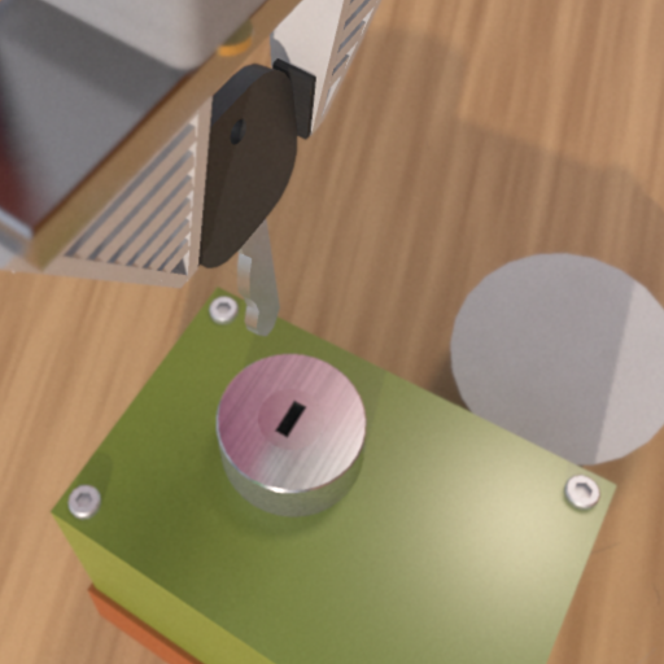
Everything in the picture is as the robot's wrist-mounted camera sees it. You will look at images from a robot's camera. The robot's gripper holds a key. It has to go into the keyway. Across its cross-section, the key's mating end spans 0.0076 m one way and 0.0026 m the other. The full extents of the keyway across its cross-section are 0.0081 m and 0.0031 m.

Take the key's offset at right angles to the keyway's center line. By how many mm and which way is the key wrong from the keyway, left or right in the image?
4.3 mm left
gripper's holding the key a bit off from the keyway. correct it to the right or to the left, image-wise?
to the right
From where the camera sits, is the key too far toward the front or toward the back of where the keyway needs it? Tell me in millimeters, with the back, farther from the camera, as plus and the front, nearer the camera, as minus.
+5.0 mm
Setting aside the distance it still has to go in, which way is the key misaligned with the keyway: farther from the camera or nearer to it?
Farther
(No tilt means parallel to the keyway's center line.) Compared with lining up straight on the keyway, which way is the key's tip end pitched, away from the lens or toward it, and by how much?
Toward the lens, 3°
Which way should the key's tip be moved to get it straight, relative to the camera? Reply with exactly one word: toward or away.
away
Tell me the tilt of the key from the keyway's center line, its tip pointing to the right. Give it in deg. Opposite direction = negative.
4
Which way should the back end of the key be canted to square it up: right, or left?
It should be canted right.
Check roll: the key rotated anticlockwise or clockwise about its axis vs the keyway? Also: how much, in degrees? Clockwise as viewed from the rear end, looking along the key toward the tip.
clockwise, 3°
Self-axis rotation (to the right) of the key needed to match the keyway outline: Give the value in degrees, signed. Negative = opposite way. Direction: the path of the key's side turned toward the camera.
3
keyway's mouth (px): (290, 418)
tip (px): (264, 328)
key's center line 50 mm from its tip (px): (229, 136)
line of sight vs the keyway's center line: 25°
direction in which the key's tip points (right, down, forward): [0.15, 0.66, 0.74]
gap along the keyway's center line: 28.1 mm
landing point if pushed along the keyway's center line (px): (269, 397)
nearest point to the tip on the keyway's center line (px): (288, 351)
